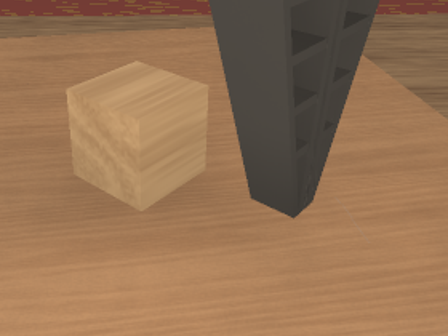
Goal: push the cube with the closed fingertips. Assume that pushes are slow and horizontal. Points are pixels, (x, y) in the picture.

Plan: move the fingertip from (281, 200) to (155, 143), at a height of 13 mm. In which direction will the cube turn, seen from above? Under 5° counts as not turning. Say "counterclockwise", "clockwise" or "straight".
straight
